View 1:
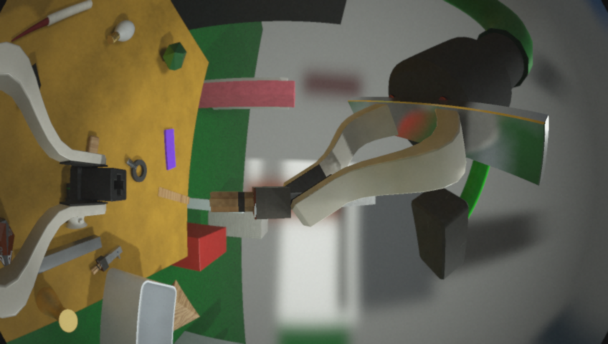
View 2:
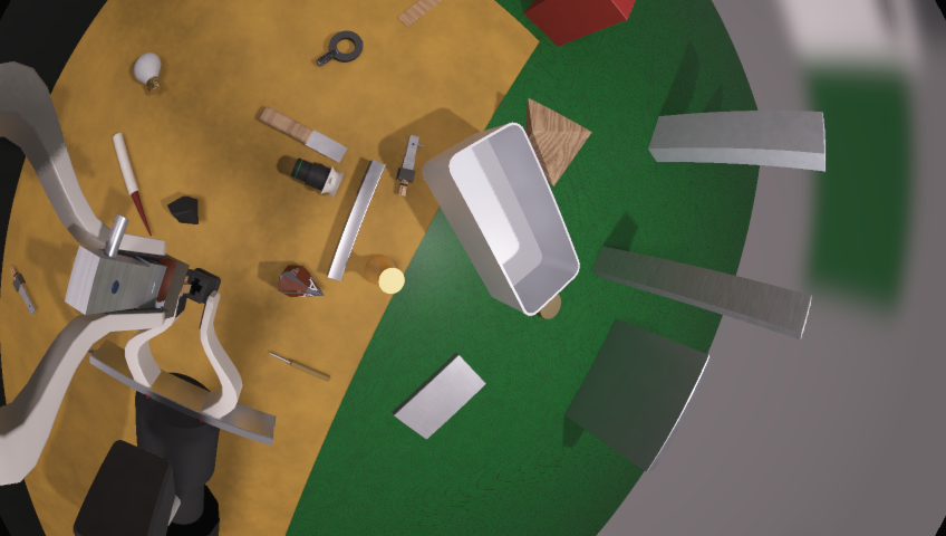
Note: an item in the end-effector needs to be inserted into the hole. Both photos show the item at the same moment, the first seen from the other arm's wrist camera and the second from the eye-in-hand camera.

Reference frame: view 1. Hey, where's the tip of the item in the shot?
(211, 201)
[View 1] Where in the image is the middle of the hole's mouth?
(119, 184)
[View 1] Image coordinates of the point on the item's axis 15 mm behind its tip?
(250, 201)
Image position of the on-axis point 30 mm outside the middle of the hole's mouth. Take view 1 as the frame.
(187, 185)
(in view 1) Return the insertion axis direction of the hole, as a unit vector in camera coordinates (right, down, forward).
[-0.96, 0.00, -0.28]
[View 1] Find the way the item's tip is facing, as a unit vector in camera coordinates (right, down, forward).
[-0.96, 0.00, -0.28]
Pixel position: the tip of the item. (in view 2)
(181, 284)
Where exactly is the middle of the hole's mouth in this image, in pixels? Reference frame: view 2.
(193, 286)
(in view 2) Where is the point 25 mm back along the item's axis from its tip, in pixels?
(157, 283)
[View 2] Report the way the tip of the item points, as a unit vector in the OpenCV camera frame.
[-0.53, 0.06, 0.85]
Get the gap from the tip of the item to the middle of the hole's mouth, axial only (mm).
39 mm
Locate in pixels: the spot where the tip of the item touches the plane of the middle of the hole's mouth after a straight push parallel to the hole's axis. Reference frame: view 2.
(206, 285)
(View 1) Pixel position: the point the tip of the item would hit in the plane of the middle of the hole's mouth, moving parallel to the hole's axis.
(123, 199)
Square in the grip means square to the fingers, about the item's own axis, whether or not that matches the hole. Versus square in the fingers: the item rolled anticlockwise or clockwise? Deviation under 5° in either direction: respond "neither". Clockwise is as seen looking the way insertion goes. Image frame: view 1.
Clockwise
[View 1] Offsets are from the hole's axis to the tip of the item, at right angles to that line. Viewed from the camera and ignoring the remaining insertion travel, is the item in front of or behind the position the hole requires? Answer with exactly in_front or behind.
behind
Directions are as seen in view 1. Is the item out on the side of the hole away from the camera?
Yes
